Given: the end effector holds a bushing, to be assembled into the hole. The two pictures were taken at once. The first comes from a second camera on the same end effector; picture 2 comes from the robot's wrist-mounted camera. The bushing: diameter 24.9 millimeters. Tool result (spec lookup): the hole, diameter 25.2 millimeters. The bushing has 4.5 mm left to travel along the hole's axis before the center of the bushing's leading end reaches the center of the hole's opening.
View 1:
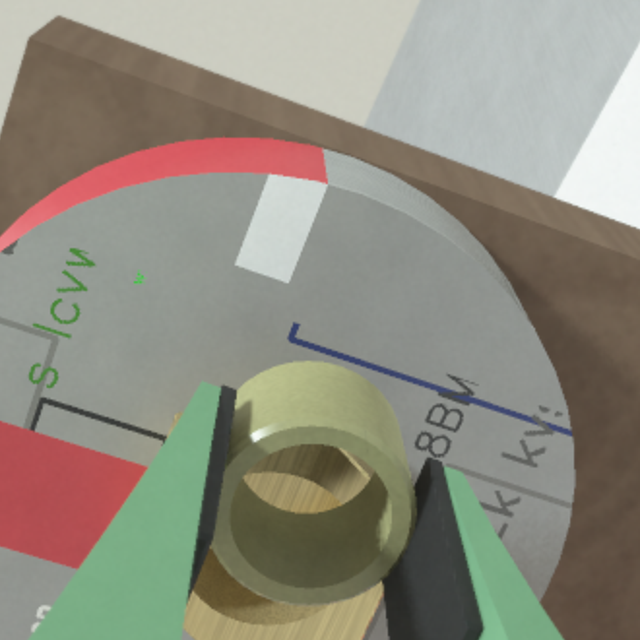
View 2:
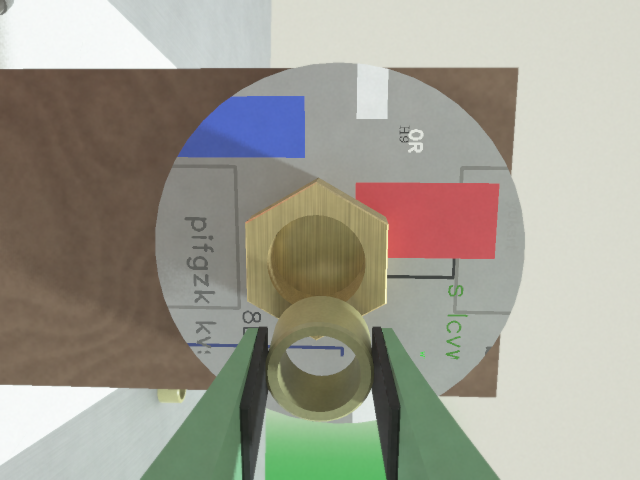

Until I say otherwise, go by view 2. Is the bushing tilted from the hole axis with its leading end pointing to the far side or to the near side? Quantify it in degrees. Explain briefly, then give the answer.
Leading end at [321, 341]
10 mm back along its center line: [320, 359]
If it were straight, that would be at [319, 357]
The difference has a component of 1.7 px to the far side
At about 3.93 px/mm, that's 1.7 / 3.93 = 0.4 mm
Its rear end leans asin(0.4 / 10) = 2° that way, so its leading end points to the near side
=> 2° to the near side

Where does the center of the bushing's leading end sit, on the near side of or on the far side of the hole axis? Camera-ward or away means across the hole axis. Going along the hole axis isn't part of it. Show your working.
View 2: leading end at [321, 341], hole at [316, 263]
View 1: leading end at [307, 449], hole at [268, 550]
Let g be the gap along the axis, d the offset away from view 2's camera, and s the offset to the right in view 2
s ≈ 4.8 mm
In view 2 it looks 19.0 mm out along the axis: 0.25 g + 0.97 d - 0.06 s = 19.0
In view 1 it looks -12.9 mm out along the axis: 0.57 g - 0.72 d - 0.4 s = -12.9
Solving: g = 4.4 mm, d = 18.7 mm
=> Far side

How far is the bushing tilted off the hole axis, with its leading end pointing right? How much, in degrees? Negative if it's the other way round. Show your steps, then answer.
Leading end at [321, 341]
10 mm back along its center line: [320, 359]
If it were straight, that would be at [319, 357]
The difference has a component of 1.1 px right
At about 4.21 px/mm, that's 1.1 / 4.21 = 0.3 mm
Its rear end leans asin(0.3 / 10) = 2° that way, so its leading end points left
=> -2

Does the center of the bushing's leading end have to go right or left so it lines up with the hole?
Left
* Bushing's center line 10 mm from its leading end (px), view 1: [309, 486]
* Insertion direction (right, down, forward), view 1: [-0.03, -0.34, 0.94]
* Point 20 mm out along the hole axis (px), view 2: [310, 285]
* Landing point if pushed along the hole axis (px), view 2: [322, 335]
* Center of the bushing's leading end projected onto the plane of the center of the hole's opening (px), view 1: [306, 432]

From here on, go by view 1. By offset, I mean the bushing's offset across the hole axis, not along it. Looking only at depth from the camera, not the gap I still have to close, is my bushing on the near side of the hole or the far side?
It's on the near side.

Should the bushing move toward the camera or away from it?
away
